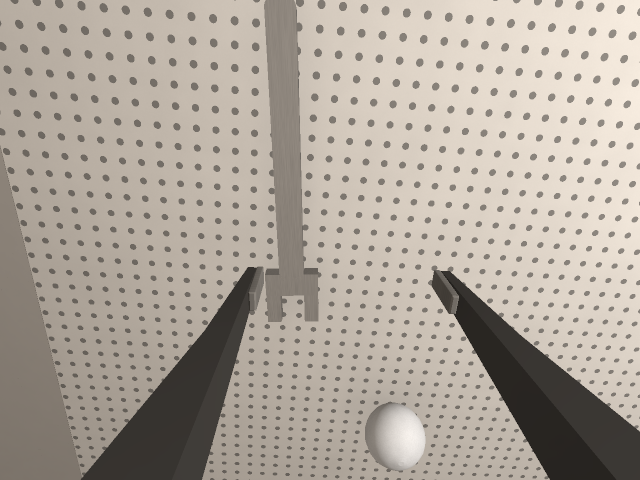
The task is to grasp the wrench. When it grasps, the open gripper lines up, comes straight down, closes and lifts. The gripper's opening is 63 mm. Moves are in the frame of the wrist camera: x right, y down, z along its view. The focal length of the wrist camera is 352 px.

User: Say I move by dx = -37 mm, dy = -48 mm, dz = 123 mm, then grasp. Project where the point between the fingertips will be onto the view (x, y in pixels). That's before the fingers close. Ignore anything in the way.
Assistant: [283, 192]

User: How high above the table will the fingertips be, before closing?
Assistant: 18 mm

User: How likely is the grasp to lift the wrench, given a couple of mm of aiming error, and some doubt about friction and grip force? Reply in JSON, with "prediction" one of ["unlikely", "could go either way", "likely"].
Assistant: {"prediction": "unlikely"}

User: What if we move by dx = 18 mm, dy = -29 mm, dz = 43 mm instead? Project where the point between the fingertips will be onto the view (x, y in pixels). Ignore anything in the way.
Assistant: [378, 208]

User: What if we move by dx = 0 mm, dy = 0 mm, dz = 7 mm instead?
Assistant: [347, 274]
